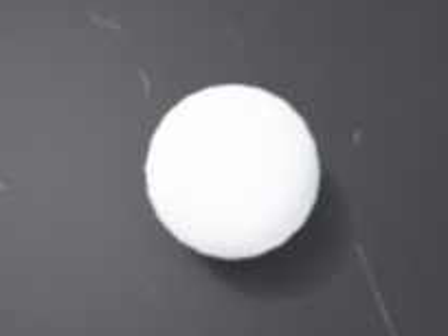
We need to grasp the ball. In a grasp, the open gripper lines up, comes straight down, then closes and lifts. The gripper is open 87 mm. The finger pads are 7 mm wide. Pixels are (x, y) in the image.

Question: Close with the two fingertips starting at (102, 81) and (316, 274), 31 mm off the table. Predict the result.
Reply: It's held firmly, and lifts cleanly.
